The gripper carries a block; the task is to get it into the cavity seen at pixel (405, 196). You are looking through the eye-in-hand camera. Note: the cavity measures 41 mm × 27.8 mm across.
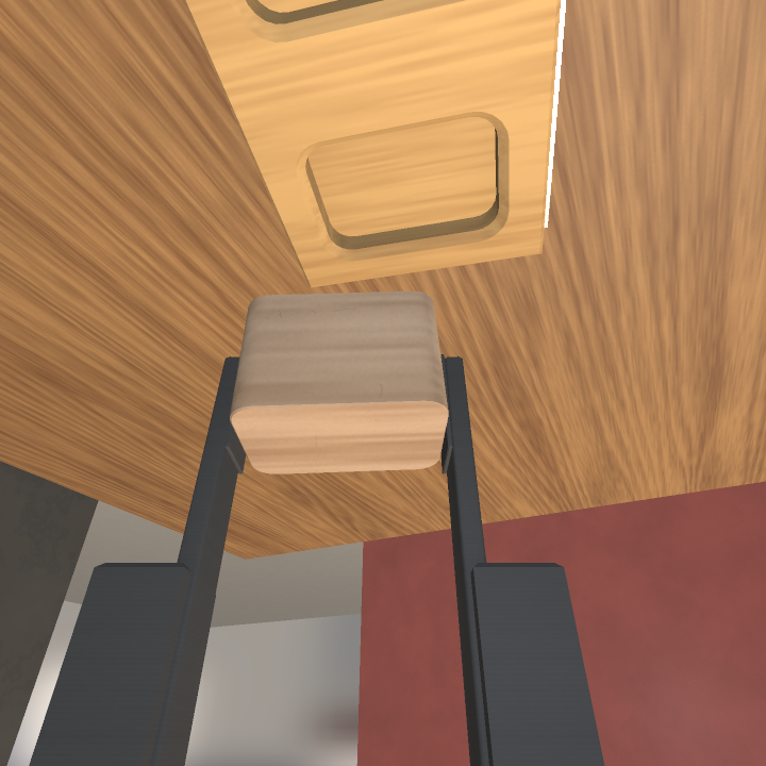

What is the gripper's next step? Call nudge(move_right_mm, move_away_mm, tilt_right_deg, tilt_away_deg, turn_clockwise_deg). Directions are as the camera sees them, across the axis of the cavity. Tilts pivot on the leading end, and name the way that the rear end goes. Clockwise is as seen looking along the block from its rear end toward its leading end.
nudge(13.2, -19.9, -2, 1, -11)
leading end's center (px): (344, 334)
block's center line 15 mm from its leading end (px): (343, 388)
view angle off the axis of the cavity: 35°
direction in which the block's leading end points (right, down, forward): [-0.04, -0.81, 0.59]
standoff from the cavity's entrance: 23.6 mm
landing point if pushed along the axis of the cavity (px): (348, 263)
